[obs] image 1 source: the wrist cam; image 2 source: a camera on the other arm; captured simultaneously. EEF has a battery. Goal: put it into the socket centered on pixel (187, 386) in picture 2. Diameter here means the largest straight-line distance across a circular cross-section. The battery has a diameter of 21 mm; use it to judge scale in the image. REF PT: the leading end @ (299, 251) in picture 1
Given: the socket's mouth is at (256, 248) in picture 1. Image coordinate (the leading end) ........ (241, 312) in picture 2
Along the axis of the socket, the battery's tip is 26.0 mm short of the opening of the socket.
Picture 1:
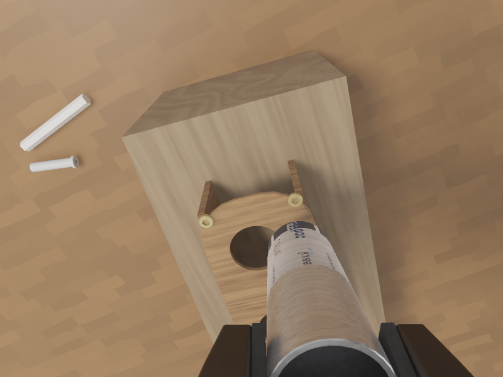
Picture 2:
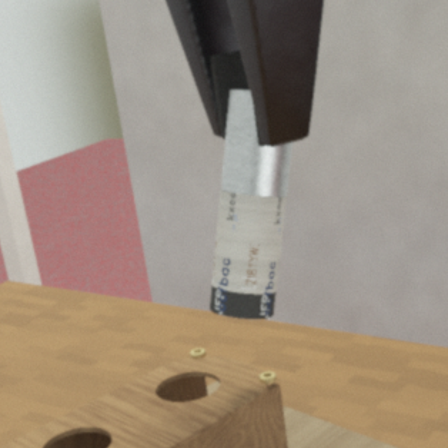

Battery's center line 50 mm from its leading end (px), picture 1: (317, 331)
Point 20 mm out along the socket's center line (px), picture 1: (257, 280)
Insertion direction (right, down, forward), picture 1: [-0.01, -0.44, 0.90]
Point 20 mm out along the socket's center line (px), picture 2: (178, 333)
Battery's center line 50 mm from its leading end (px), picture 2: (257, 157)
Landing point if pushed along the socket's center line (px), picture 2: (251, 384)
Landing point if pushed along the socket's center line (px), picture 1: (291, 212)
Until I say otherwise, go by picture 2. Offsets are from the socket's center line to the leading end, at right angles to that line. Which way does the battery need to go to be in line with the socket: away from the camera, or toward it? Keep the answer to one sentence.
It needs to go away from the camera.
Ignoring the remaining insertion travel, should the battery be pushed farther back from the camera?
Yes.
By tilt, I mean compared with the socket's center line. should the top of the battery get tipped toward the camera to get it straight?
yes
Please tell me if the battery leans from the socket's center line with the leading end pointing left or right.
Left
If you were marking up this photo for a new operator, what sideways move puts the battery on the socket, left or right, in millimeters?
Left, 21.4 mm
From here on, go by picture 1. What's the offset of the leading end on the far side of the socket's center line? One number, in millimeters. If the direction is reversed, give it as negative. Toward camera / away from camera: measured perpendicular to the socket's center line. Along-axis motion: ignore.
-15.8
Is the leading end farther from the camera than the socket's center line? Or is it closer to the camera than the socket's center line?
Closer
